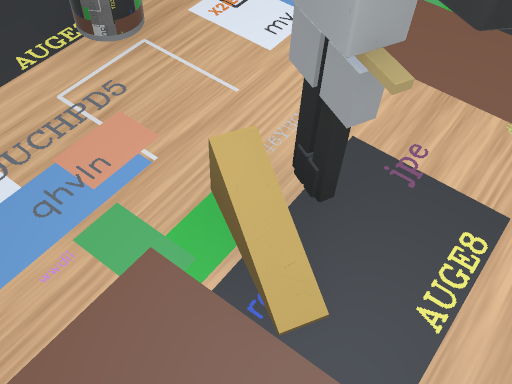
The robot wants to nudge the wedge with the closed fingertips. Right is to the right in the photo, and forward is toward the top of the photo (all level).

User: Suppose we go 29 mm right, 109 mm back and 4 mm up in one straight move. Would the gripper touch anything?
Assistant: No
